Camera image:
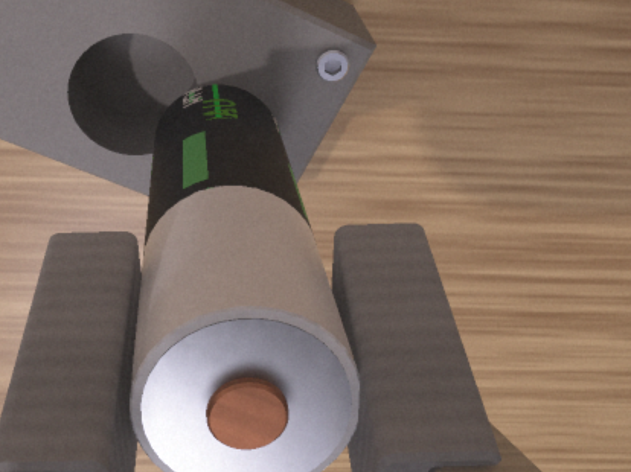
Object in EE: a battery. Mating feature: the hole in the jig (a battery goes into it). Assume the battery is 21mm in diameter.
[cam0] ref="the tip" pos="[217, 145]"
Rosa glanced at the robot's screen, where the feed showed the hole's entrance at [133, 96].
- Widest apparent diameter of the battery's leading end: 126 px
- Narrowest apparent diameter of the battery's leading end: 118 px
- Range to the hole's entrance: 13.9 cm
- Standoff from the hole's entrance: 2.6 mm
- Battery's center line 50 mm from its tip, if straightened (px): [229, 334]
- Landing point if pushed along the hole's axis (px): [217, 138]
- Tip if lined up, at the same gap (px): [132, 103]
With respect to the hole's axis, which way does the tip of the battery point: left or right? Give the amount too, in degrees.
0 degrees
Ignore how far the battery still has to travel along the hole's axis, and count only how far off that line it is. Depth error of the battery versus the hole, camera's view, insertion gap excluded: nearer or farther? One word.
farther
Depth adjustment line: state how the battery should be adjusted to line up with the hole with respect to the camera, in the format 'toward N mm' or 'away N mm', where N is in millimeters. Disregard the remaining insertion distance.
toward 6.9 mm
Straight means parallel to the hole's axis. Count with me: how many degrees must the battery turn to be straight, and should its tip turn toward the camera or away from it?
6 degrees, toward the camera.
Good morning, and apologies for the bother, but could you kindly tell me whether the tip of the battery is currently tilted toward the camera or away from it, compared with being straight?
Away
